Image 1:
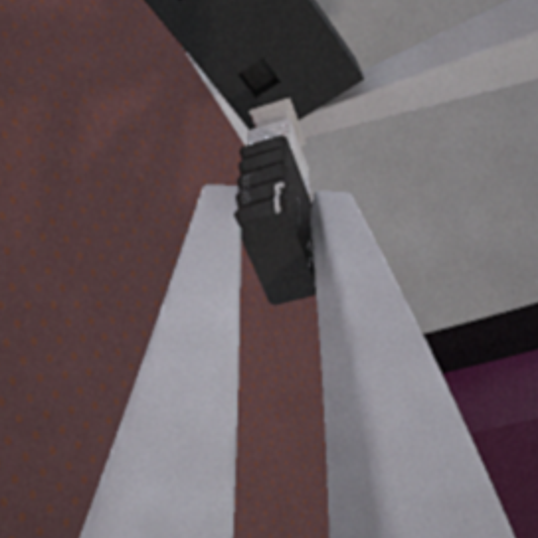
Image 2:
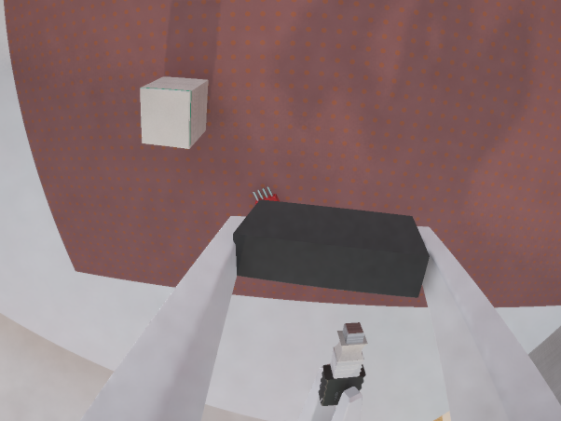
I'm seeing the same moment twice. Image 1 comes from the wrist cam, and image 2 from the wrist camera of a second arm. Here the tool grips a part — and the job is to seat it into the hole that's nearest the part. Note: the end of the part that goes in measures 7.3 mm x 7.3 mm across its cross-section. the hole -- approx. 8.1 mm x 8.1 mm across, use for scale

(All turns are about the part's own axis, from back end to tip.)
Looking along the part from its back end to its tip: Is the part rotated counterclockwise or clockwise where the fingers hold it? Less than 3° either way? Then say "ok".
Counterclockwise
